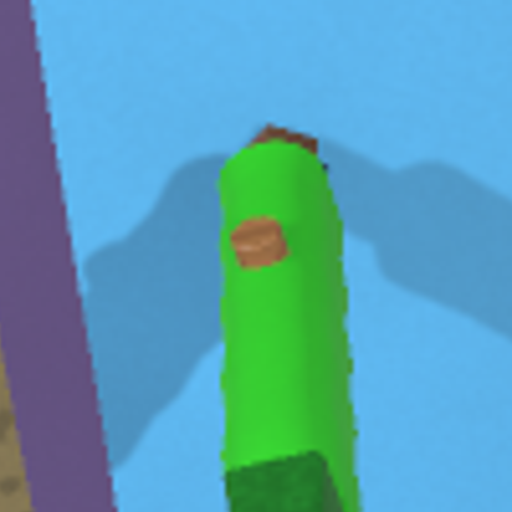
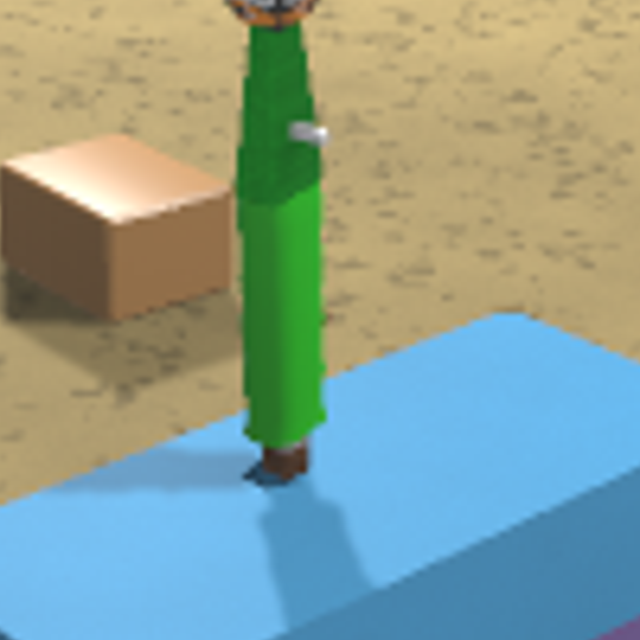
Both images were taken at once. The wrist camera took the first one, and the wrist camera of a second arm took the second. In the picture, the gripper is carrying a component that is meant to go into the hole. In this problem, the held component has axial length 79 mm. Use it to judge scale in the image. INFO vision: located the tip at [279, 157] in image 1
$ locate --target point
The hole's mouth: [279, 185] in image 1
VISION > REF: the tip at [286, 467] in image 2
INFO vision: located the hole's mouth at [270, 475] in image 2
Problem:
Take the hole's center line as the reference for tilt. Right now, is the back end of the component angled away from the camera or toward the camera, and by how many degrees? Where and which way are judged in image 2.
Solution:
Toward the camera, 4 degrees

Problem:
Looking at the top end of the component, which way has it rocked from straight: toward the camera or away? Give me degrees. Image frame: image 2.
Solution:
Toward the camera, 4°

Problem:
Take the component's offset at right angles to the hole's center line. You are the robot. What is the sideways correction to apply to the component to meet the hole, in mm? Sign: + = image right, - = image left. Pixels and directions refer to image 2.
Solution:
-2 mm

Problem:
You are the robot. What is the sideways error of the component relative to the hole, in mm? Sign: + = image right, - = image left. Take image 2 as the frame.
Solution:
+2 mm

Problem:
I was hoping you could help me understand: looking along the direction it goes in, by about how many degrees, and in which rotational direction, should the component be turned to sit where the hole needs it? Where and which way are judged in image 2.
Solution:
10° clockwise

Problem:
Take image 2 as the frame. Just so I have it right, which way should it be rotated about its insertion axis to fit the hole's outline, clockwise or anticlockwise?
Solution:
Clockwise

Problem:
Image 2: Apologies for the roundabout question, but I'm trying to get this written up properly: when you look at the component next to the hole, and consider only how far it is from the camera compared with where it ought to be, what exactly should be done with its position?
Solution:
Move it closer to the camera

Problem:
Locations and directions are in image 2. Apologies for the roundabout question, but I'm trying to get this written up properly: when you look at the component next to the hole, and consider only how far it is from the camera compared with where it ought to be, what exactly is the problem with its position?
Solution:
It's too far from the camera
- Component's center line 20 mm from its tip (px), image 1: [287, 350]
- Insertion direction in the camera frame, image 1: [0.00, -0.63, 0.77]
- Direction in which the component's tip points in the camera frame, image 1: [-0.03, -0.69, 0.72]
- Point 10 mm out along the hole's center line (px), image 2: [272, 396]
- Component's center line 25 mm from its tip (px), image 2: [281, 271]
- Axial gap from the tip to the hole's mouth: 0 mm
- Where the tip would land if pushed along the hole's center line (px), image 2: [286, 469]
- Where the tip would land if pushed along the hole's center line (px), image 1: [279, 155]

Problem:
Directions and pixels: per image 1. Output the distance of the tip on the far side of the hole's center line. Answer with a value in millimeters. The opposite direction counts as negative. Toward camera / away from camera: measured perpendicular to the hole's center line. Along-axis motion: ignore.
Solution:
-2

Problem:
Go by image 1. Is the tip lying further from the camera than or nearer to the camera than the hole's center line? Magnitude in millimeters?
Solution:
2 mm nearer
